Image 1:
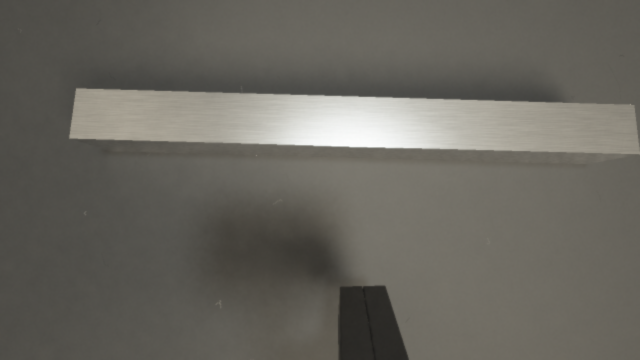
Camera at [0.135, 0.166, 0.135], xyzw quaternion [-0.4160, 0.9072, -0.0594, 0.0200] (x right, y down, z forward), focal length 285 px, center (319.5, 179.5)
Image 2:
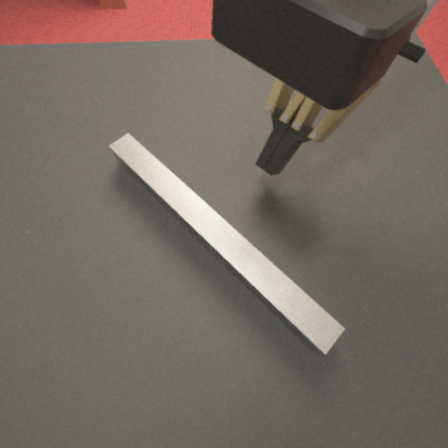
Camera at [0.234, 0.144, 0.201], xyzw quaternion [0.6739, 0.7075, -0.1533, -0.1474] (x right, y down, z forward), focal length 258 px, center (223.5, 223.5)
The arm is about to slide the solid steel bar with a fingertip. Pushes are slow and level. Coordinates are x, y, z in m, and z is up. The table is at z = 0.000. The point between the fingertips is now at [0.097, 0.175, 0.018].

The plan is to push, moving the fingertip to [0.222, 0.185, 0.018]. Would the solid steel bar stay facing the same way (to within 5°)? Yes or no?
No

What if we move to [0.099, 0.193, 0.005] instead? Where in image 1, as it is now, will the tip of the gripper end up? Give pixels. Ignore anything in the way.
[323, 318]

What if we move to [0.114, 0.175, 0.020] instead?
[332, 271]

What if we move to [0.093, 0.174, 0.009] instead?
[366, 301]

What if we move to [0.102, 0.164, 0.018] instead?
[373, 274]
